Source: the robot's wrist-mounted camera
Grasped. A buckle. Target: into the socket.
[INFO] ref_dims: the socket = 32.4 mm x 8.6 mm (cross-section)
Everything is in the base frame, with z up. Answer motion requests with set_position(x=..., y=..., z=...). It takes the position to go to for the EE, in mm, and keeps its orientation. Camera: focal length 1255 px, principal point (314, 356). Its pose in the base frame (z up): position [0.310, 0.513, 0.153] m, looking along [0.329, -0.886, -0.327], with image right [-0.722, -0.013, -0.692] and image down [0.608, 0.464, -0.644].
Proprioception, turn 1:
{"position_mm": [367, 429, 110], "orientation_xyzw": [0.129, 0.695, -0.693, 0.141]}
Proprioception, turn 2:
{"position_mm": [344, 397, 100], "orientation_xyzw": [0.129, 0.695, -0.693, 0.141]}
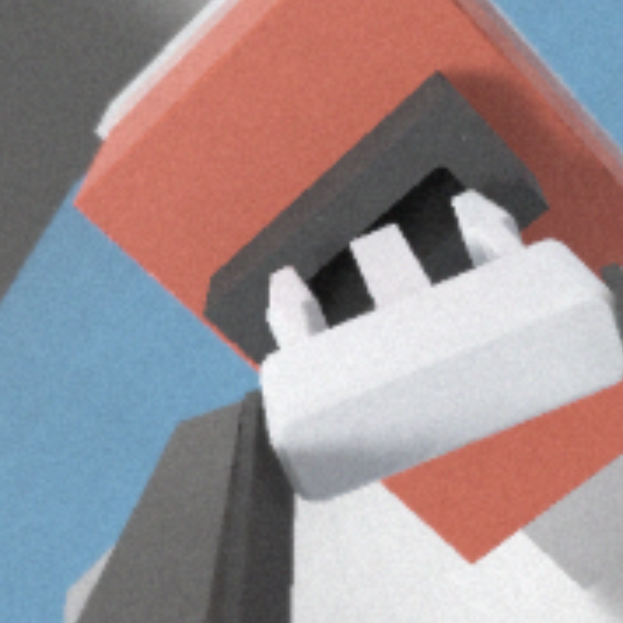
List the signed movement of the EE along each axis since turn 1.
[-23, -32, -10]

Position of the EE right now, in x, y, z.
[344, 397, 100]

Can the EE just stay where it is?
set_position(x=344, y=397, z=100)

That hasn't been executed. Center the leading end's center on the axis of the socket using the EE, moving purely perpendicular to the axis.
set_position(x=347, y=397, z=98)
